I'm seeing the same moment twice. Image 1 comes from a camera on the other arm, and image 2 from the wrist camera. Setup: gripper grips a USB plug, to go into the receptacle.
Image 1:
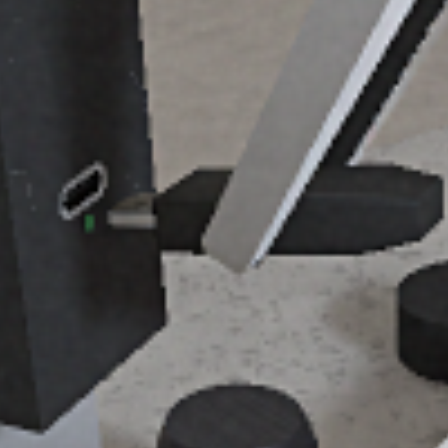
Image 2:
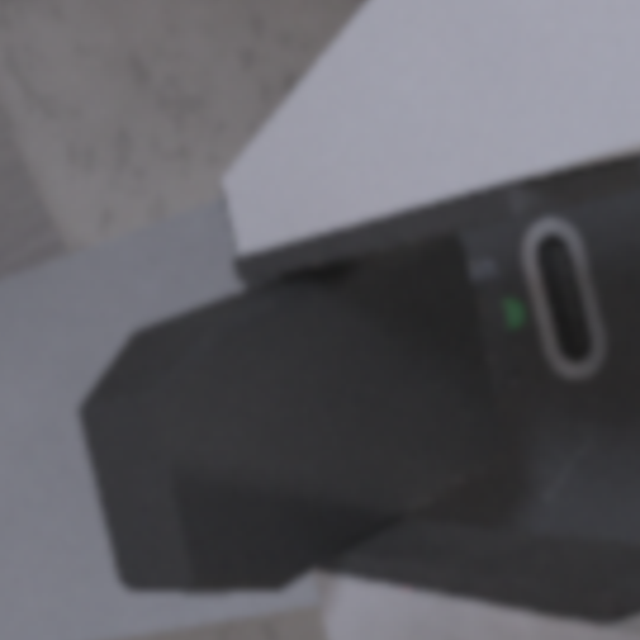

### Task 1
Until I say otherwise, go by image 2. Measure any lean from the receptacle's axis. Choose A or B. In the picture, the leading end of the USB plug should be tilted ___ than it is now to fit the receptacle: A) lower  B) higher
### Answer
A

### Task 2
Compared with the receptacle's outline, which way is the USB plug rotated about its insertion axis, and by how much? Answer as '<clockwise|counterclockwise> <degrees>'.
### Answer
clockwise 8

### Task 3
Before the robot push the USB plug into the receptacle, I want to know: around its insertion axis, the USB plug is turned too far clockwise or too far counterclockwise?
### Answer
Too far clockwise

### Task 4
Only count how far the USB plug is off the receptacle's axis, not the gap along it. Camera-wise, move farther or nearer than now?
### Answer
Nearer

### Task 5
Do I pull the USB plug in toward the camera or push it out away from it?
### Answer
Pull it in toward the camera, 2.1 mm.

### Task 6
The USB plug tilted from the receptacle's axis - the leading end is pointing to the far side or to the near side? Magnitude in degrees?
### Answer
5° to the far side

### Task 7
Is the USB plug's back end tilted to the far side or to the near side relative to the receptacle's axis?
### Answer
near side

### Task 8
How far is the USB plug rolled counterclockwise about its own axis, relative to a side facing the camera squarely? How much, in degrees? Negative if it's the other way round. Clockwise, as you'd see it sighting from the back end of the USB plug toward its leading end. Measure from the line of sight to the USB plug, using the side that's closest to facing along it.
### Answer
-17

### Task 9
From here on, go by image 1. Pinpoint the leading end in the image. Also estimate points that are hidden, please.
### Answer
(123, 210)

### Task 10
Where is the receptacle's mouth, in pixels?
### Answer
(82, 191)

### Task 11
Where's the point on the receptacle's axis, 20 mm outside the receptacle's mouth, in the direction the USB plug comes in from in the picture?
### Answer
(230, 211)

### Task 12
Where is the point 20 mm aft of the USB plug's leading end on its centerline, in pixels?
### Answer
(283, 209)

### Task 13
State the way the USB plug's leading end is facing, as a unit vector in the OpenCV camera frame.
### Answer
[-0.84, -0.06, 0.54]

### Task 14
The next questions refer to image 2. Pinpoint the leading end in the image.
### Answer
(493, 322)

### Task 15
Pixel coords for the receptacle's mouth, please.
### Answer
(563, 298)

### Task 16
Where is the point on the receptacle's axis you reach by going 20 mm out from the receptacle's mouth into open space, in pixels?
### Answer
(369, 333)

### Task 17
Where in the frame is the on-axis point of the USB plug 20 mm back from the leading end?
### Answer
(322, 404)

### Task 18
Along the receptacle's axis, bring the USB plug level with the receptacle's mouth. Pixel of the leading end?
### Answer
(538, 313)

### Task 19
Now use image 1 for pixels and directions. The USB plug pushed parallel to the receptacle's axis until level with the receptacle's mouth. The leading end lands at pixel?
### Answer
(87, 205)
